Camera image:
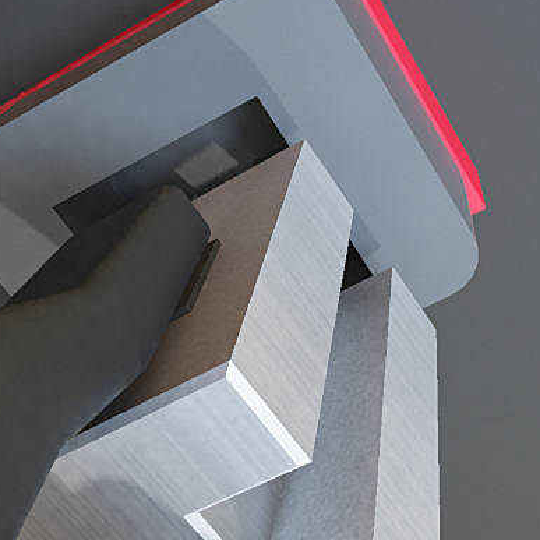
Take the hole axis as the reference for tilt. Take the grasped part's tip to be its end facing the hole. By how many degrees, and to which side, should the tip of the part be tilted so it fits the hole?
1.9° to the left

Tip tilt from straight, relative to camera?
1.7° toward the camera.

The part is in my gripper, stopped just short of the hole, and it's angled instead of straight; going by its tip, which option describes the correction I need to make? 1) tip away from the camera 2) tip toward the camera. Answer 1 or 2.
1

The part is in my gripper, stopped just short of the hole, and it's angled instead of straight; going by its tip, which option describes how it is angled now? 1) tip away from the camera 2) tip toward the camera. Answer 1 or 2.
2

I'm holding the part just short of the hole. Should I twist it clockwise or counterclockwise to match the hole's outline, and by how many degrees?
Clockwise, 2.1 degrees.

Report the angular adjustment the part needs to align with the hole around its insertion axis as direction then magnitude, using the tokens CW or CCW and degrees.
CW 2.1

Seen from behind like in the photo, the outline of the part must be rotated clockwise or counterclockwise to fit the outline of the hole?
clockwise

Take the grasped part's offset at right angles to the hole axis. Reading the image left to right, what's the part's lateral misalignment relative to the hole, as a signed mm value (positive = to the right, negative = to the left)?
+10 mm

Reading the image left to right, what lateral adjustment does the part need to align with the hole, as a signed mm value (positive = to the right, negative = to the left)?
-10 mm

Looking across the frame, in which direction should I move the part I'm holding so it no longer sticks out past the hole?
To the left.
